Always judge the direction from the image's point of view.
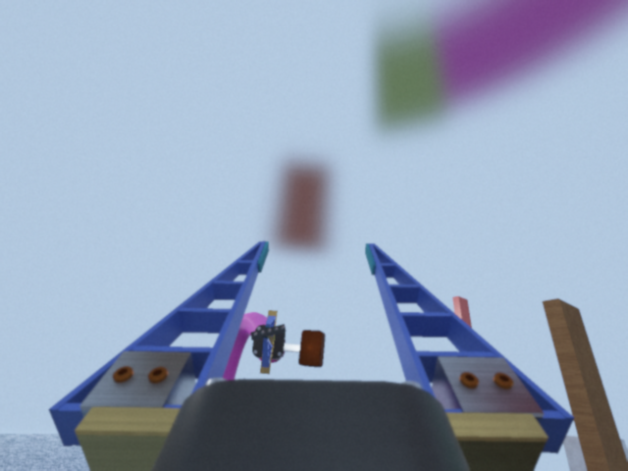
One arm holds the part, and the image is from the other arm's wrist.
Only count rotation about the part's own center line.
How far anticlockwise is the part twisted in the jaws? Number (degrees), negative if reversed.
19
